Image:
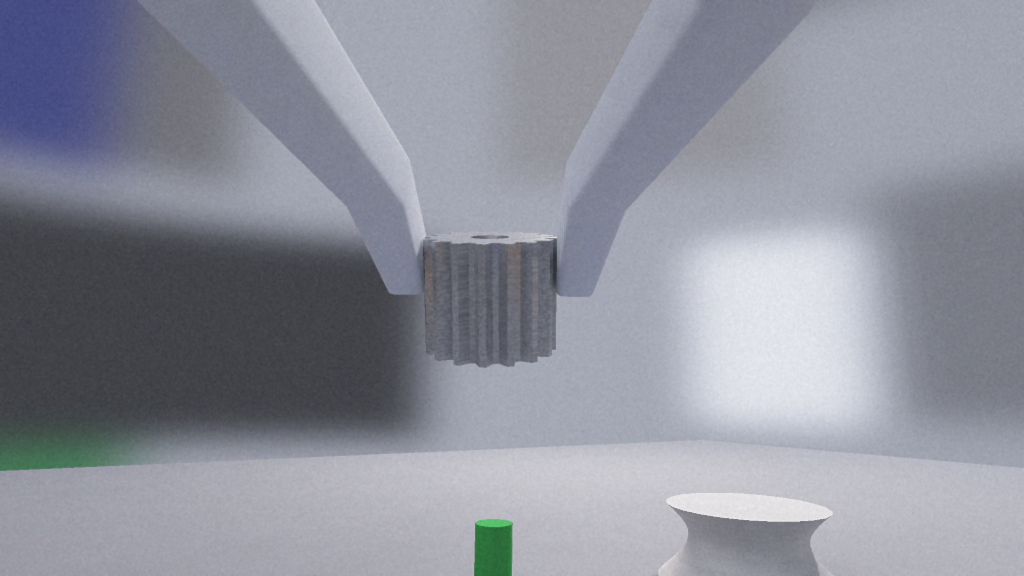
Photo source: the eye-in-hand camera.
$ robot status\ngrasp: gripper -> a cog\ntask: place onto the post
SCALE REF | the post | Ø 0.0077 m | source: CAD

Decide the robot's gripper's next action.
Tilt the cog's rear end 21 degrees away from the camera, pivoting on its lower end. Shift the cog 1.3 mm right and 0.8 mm away from the camera. Then slide it straight on.
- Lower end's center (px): (490, 347)
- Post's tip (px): (494, 522)
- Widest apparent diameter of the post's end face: 37 px
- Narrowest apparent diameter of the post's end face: 8 px
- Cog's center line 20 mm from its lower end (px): (490, 254)
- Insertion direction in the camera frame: [-0.01, 0.98, -0.18]
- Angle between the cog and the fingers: 50 degrees
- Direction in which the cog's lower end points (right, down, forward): [0.00, 0.98, 0.18]
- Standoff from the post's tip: 35.6 mm
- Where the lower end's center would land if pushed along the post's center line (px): (487, 523)
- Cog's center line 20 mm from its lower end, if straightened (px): (492, 256)
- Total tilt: 21 degrees
